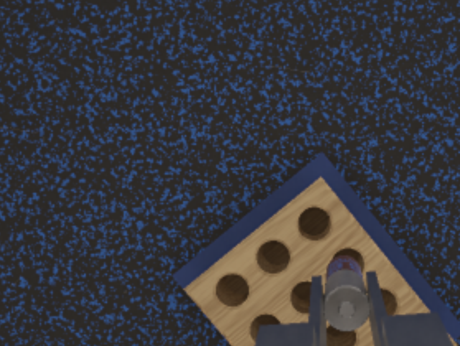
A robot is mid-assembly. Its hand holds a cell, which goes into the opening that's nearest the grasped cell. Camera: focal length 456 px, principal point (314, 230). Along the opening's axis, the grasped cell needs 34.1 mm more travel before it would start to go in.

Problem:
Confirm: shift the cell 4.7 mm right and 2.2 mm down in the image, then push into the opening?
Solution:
Not yet. Swing the cell's tail end 3 deg right and 3 deg up in the image, pivoting on its tip. Then make that move, and slide it straight in.
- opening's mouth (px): (347, 265)
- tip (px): (343, 272)
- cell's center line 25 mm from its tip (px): (344, 287)
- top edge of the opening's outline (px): (348, 248)
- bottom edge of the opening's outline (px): (347, 281)
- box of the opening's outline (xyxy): [331, 248, 364, 281]
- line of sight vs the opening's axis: 10 deg
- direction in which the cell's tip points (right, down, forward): [0.04, -0.13, 0.99]
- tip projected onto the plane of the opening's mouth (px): (338, 260)
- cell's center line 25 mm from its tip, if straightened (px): (348, 283)
